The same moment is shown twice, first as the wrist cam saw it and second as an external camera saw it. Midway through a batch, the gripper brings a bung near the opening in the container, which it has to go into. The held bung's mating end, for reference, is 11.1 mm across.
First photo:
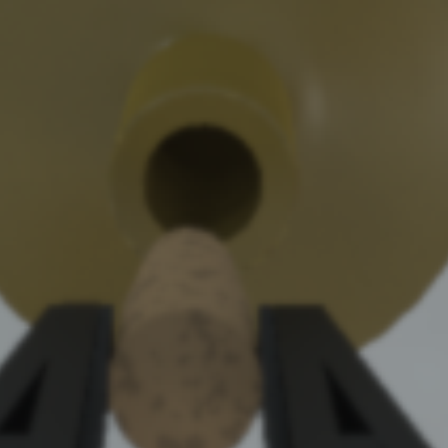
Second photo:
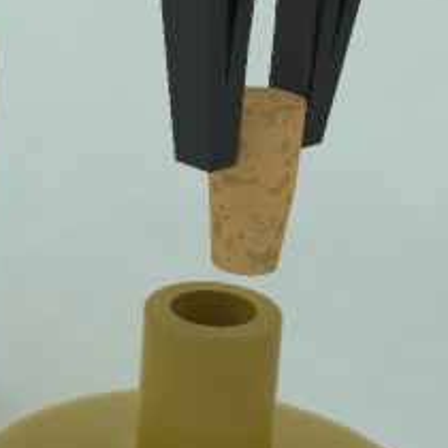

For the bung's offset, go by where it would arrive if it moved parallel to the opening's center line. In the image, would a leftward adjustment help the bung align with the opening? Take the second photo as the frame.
Yes
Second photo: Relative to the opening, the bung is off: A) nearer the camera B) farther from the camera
A
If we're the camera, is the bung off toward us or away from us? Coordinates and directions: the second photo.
toward us
